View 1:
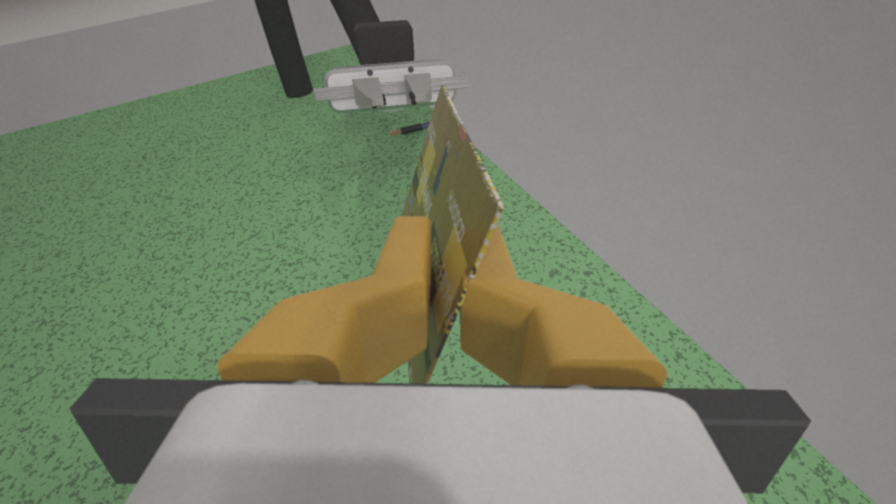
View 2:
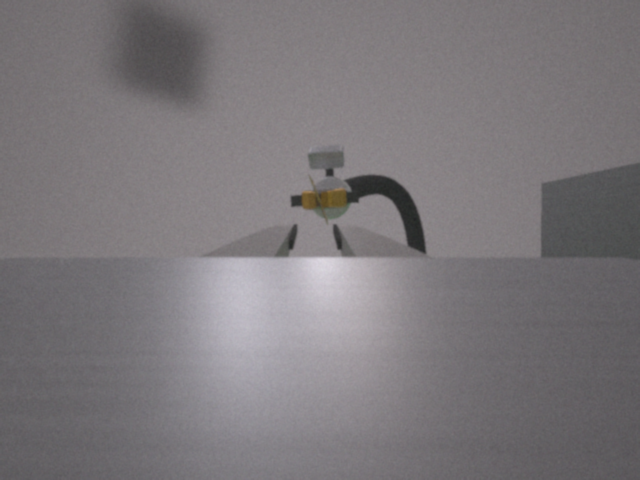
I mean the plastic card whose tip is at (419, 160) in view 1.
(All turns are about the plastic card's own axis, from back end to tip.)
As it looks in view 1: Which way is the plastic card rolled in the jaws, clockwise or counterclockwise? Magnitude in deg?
17° clockwise
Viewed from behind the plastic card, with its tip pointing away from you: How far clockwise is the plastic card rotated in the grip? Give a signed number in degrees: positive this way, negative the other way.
17
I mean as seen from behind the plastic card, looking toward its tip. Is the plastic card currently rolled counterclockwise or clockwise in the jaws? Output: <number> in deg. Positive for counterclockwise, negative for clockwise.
-17
